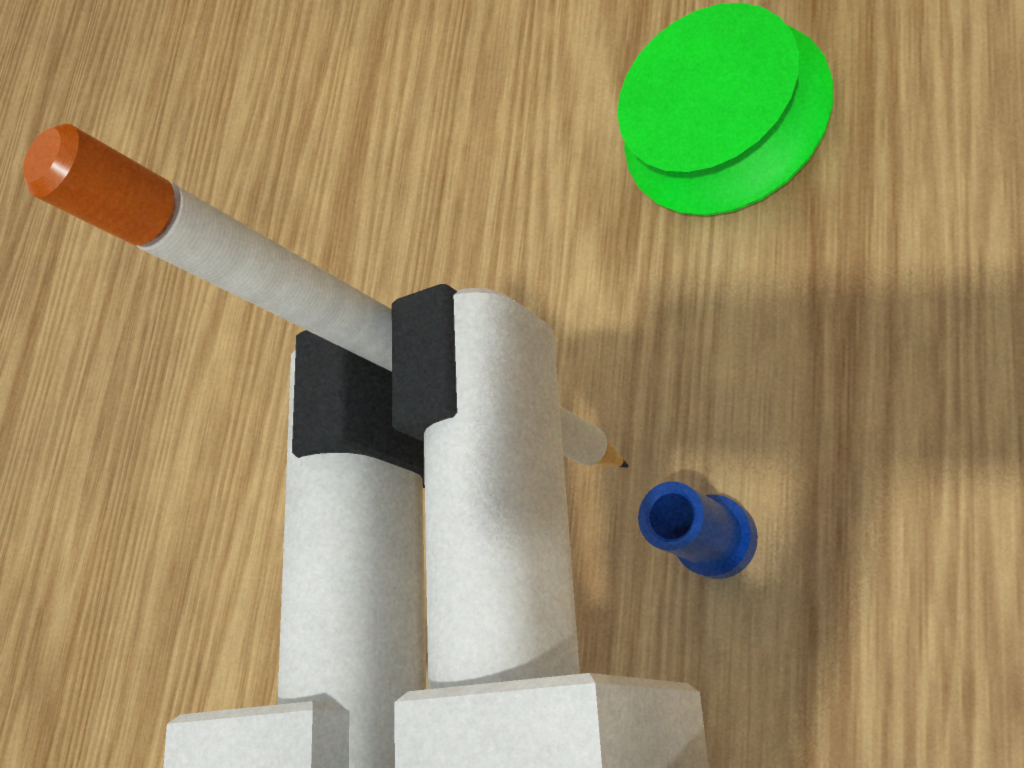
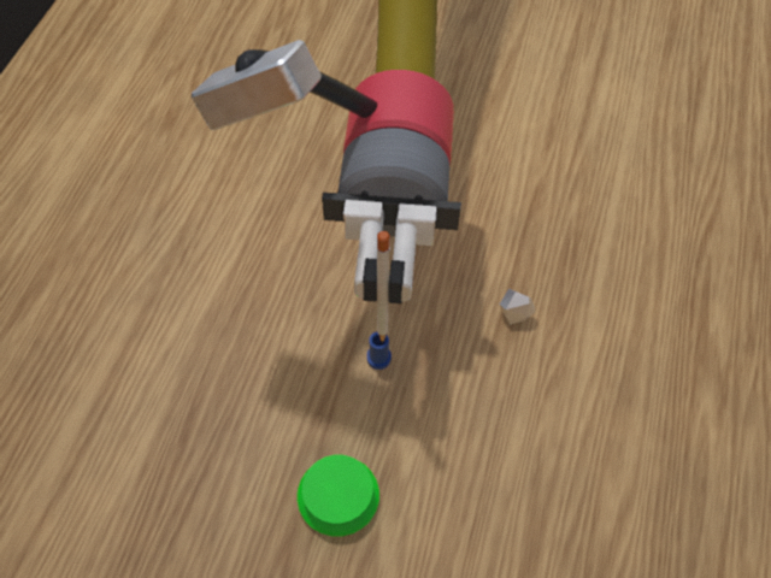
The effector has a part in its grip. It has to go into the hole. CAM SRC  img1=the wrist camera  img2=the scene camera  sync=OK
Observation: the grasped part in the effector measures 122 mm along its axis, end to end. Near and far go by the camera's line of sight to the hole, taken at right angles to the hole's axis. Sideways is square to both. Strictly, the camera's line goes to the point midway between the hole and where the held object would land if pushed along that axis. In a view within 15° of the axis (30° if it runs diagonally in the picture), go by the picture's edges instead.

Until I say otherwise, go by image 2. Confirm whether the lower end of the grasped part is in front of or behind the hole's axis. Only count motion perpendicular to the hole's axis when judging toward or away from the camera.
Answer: in front

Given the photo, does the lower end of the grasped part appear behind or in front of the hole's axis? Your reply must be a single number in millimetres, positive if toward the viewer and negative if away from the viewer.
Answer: 8.3

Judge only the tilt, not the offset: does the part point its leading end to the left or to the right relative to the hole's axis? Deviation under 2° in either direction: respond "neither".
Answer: neither

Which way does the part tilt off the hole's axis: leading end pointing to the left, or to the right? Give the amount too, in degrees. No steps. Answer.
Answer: 0°

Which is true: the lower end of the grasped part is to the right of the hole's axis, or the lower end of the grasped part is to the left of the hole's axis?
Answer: right

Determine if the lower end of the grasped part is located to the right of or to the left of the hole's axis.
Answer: right

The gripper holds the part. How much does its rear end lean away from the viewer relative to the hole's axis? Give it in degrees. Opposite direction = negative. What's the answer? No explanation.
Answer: 0

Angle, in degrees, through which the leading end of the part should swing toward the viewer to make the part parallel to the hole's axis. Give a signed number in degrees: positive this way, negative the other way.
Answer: 0
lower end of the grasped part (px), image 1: [627, 466]
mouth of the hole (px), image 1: [670, 515]
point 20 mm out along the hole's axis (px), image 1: [627, 495]
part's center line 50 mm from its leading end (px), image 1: [487, 391]
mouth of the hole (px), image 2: [379, 340]
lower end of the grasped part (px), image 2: [382, 342]
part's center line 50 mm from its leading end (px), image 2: [382, 303]
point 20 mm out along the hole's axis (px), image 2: [379, 325]
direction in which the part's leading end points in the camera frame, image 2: [-0.01, 0.54, 0.84]
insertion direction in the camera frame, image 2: [-0.01, 0.53, 0.85]
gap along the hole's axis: 11.7 mm
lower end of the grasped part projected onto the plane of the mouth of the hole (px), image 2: [382, 350]
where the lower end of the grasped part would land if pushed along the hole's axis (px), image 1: [651, 479]
